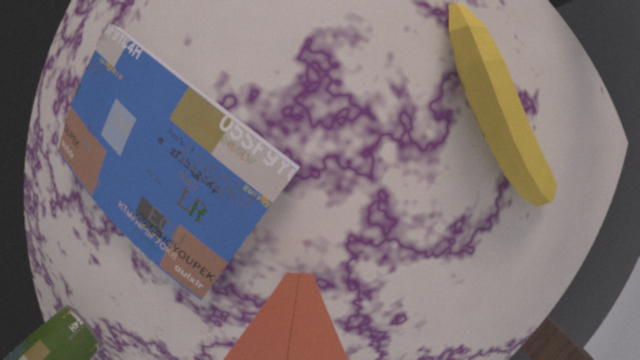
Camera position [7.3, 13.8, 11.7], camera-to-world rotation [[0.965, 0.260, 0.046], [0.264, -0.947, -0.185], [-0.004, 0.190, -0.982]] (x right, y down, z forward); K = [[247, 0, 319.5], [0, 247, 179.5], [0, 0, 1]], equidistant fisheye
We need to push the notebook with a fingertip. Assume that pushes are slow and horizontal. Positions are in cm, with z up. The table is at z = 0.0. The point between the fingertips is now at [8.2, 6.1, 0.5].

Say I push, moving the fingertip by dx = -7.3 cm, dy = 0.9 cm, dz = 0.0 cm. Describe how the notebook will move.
It slides, and turns clockwise by about 10° (seen from above).
